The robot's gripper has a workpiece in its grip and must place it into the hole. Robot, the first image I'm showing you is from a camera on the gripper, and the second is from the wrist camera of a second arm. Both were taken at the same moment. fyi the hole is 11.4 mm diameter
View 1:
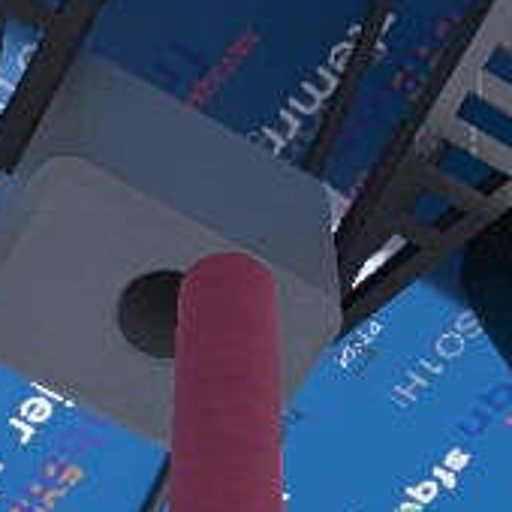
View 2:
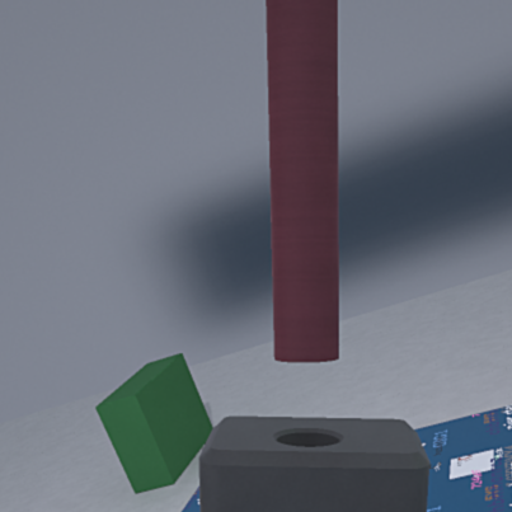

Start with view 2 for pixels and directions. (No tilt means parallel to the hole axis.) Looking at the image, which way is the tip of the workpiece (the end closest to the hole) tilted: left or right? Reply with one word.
right
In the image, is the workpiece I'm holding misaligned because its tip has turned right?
Yes
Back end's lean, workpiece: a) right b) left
b
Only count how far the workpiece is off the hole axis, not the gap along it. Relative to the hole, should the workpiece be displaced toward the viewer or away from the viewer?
Away from the viewer
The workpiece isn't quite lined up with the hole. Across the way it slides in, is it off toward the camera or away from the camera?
toward
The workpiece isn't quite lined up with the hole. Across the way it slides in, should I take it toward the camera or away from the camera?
away
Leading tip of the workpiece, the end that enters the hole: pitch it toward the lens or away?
Away
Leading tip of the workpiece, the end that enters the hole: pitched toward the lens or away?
Toward the lens
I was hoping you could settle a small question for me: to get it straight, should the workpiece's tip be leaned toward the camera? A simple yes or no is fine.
No
